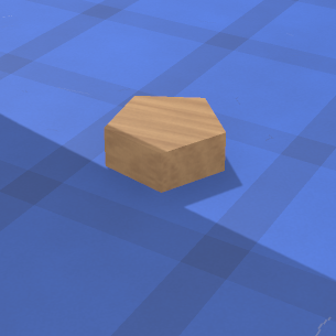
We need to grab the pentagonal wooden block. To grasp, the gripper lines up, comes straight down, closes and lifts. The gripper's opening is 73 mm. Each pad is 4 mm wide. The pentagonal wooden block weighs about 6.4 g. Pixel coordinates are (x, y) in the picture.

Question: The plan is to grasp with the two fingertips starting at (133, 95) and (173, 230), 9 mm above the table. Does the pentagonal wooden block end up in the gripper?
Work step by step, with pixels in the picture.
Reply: Way in: clear.
The fingers overlap it by 4 mm from their tips.
Width at the pads: 30 mm
Once gripped, the pads press on it about 20° from head-on.
Weight: about 6.4 g
Center of mass: (166, 139), 6 mm horizontally from the middle of where it's gripped
The pads can hold that.
Answer: Yes
